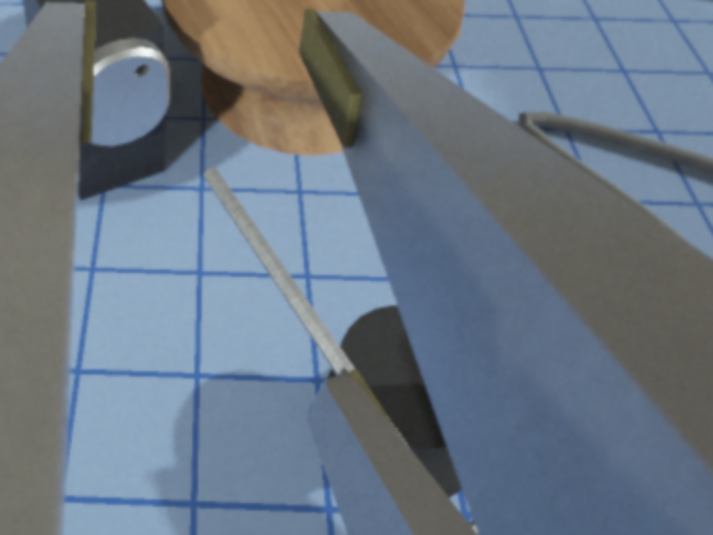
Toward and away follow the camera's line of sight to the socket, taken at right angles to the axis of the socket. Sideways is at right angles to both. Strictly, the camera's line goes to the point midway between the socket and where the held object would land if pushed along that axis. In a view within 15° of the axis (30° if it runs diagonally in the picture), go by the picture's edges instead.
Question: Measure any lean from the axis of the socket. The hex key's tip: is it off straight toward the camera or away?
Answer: Toward, by 8.8°.
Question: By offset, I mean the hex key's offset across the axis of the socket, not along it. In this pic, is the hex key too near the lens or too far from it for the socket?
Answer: Too near
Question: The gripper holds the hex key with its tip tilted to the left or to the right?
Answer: The tip is tilted to the left.
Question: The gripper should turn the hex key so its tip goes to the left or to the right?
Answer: So the tip goes to the right.
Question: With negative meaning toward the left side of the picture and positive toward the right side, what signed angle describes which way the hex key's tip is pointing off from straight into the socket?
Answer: -1.7°
